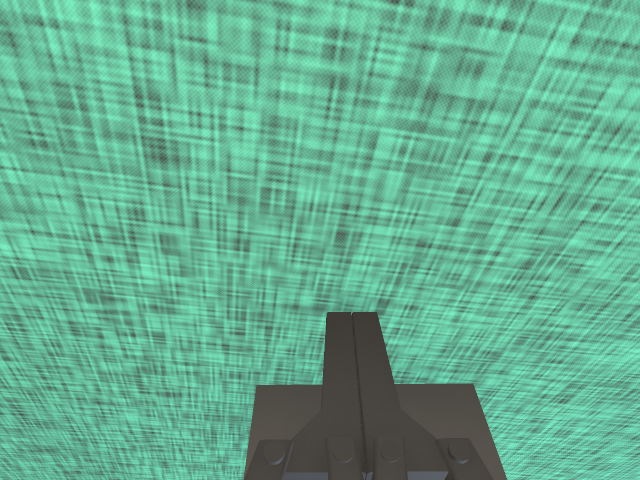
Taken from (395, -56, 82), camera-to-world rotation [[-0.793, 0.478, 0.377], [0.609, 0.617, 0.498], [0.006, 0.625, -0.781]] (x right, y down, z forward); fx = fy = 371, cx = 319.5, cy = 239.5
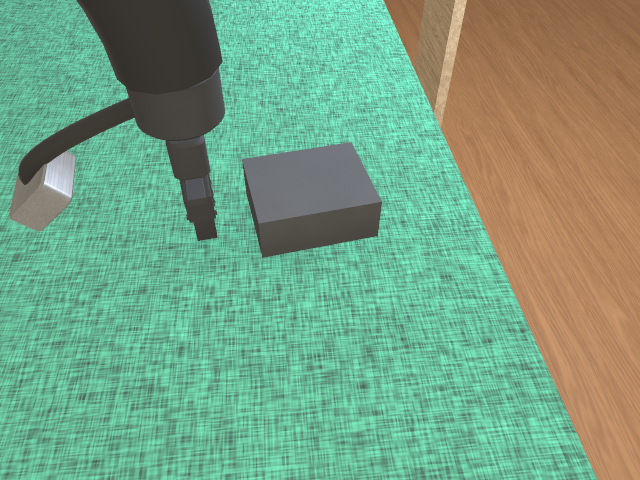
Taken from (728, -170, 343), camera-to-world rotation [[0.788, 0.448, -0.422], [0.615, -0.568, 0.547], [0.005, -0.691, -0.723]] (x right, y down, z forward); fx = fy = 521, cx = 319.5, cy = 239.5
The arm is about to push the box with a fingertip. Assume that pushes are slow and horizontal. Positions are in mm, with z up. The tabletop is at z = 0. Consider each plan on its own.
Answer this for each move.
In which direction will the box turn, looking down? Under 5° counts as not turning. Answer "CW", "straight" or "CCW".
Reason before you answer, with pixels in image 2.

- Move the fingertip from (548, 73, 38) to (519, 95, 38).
Center of mass: (309, 197)
Path: (327, 230) to (316, 201)
The line of the push goes through the center of mass.
That leaves almost no lever to turn it.
Answer: straight

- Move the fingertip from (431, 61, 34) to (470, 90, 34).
Center of mass: (309, 197)
Path: (217, 184) to (269, 185)
The line of the push goes through the center of mass.
That leaves almost no lever to turn it.
Answer: straight

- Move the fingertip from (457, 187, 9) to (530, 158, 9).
Center of mass: (309, 197)
Path: (323, 151) to (365, 194)
Looking along the push, its line passes 55 mm left of the center of mass.
Pushing on the left turns it clockwise.
Answer: CW

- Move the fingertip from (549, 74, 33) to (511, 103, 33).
Center of mass: (309, 197)
Path: (328, 233) to (314, 197)
Looking along the push, its line passes 1 mm right of the center of mass.
That leaves almost no lever to turn it.
Answer: straight

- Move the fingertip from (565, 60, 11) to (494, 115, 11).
Center of mass: (309, 197)
Path: (333, 270) to (307, 201)
The line of the push goes through the center of mass.
That leaves almost no lever to turn it.
Answer: straight

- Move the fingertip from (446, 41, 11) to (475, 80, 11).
Center of mass: (309, 197)
Path: (215, 221) to (268, 211)
The line of the push goes through the center of mass.
That leaves almost no lever to turn it.
Answer: straight
